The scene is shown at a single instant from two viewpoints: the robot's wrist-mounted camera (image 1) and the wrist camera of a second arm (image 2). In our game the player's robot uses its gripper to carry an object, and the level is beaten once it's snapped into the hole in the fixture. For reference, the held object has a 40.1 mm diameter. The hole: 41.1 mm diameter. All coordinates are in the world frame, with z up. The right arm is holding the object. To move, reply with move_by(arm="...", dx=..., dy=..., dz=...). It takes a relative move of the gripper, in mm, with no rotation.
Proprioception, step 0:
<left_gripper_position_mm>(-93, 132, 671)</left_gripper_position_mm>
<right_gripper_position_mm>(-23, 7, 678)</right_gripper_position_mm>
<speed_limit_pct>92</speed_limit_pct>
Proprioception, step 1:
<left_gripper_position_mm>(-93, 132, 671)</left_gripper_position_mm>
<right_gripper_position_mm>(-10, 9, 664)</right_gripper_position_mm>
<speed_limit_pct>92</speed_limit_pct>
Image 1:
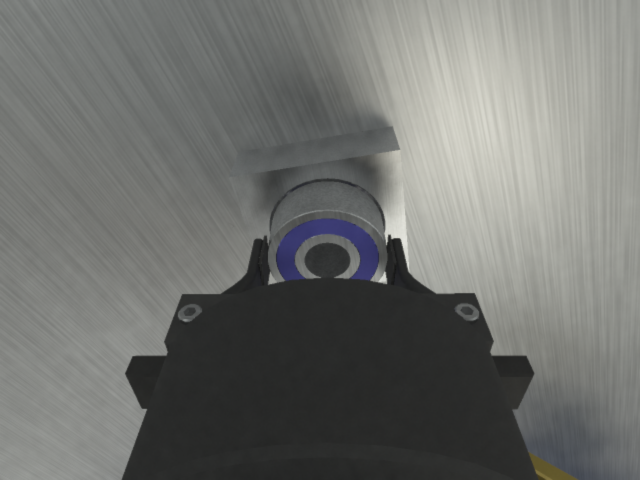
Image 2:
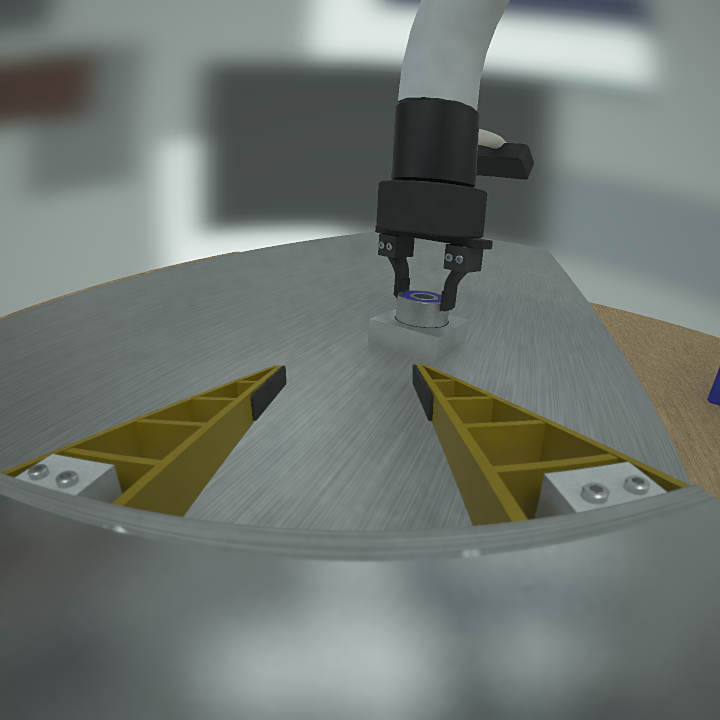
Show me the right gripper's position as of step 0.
(-23, 7, 678)
